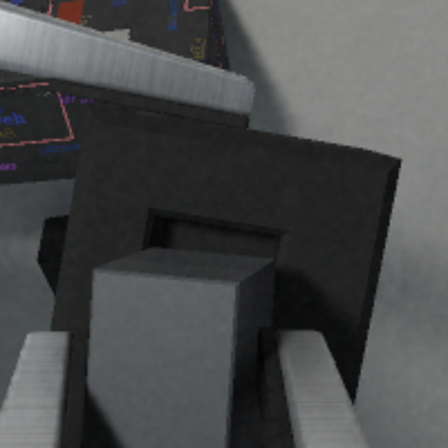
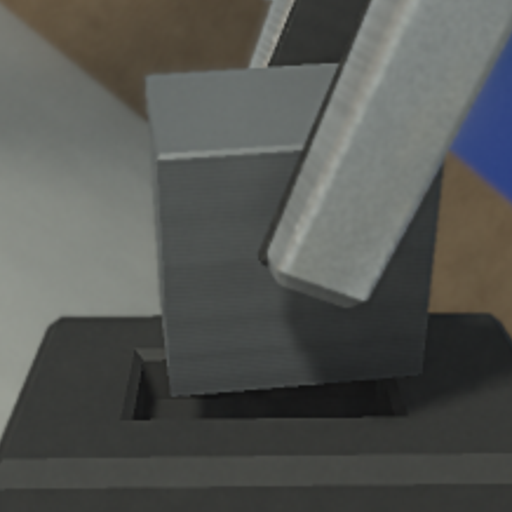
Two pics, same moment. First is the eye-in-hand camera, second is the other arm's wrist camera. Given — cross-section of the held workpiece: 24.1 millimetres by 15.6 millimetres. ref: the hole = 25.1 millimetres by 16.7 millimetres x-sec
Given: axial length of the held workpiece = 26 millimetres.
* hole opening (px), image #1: (201, 321)
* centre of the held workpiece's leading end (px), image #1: (208, 347)
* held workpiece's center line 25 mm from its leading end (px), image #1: (158, 389)
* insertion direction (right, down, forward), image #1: [-0.03, -0.11, 0.99]
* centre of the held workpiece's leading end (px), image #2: (285, 339)
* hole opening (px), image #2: (262, 380)
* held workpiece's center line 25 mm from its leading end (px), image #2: (288, 111)
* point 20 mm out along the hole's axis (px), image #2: (261, 185)
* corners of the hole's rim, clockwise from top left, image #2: (143, 352), (377, 349), (397, 412), (131, 415)
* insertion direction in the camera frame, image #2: [0.01, 0.93, 0.37]
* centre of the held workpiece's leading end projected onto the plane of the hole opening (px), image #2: (284, 376)
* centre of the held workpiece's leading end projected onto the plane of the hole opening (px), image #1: (205, 340)
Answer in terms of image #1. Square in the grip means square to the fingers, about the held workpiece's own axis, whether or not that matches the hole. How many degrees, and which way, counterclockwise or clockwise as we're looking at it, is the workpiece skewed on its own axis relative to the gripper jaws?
4.0 degrees clockwise
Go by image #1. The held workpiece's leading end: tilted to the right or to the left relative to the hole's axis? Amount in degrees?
right, 16.6°
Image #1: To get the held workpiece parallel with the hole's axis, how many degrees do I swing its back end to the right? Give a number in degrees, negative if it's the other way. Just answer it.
16.6
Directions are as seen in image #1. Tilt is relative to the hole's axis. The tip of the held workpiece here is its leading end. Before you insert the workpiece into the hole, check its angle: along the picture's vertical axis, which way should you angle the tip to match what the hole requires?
Up
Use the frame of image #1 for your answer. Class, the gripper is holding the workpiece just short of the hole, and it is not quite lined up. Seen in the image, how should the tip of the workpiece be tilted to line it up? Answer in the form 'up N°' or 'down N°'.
up 3.1°
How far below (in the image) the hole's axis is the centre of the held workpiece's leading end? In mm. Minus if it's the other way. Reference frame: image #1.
2.4
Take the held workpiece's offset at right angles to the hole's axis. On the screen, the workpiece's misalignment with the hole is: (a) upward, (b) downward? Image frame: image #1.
(b) downward
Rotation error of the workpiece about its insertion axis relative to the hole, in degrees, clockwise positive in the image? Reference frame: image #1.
-6.4
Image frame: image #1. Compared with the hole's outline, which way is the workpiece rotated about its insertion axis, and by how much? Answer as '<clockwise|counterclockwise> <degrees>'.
counterclockwise 6.4
